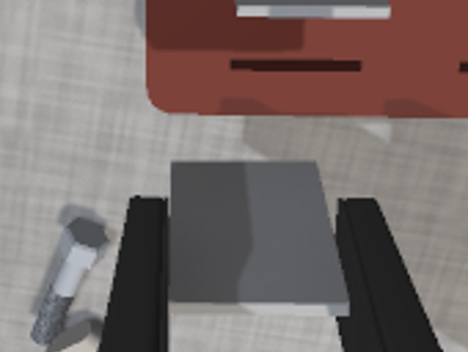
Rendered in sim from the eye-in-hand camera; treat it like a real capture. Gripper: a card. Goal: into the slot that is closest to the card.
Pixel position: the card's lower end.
[243, 165]
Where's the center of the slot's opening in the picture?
[295, 65]
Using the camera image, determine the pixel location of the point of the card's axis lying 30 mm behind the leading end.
[257, 299]
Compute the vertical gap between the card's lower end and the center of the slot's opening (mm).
22.3 mm
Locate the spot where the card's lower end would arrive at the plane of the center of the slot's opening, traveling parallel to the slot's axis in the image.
[237, 94]
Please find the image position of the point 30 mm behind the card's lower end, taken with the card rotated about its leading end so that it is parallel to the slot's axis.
[254, 299]
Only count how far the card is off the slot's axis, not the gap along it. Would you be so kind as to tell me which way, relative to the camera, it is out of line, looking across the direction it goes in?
Away from the camera
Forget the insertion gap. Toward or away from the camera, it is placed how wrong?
Too far away from the camera
